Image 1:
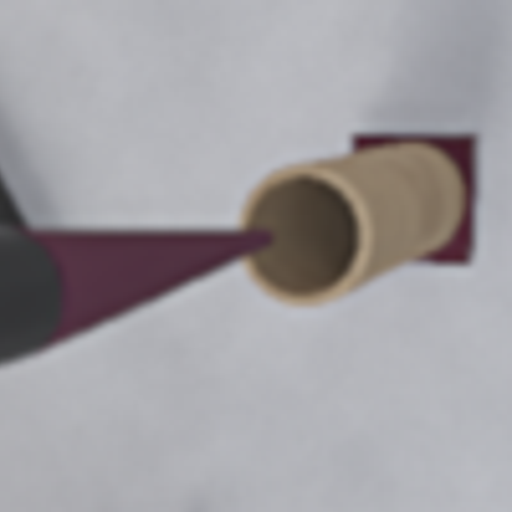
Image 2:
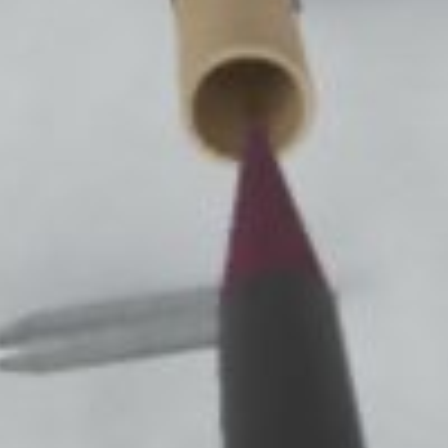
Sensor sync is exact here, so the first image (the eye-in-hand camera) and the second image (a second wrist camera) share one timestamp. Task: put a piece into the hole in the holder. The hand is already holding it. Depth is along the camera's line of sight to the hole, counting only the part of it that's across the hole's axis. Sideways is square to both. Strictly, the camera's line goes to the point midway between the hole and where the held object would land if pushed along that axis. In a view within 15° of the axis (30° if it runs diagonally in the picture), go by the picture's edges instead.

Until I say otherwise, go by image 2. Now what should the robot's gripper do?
Tilt the piece's rear end 4.6° away from the camera, pivoting on its tip. Shift the piece 1.7 mm away from the camera. Then push it straight in.
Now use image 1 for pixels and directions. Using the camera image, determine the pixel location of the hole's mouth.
(302,236)
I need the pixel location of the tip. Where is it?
(265,237)
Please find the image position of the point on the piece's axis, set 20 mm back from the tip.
(181,257)
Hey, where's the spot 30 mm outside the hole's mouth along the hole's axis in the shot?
(204,267)
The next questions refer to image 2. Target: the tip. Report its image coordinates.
(254,125)
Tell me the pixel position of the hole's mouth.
(247,109)
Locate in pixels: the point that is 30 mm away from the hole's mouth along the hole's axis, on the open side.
(264,225)
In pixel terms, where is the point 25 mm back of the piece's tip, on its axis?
(264,210)
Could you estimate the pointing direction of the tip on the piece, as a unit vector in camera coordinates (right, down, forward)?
[-0.05, -0.23, 0.97]
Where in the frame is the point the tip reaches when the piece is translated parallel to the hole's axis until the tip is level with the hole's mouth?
(250,96)
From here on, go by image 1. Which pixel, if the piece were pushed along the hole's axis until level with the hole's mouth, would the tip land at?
(289,230)
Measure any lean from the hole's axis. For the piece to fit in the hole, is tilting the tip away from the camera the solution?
Yes
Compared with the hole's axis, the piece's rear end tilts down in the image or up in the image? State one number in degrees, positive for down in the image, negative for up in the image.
-1.4
